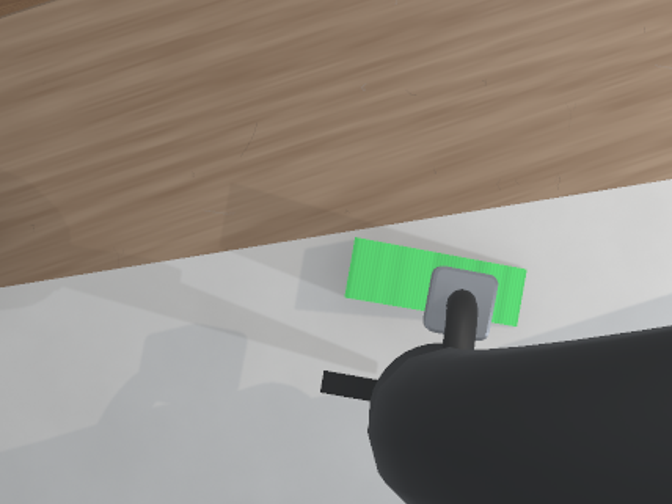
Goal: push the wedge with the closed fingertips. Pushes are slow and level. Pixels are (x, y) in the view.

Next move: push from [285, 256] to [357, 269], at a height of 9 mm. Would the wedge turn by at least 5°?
No.
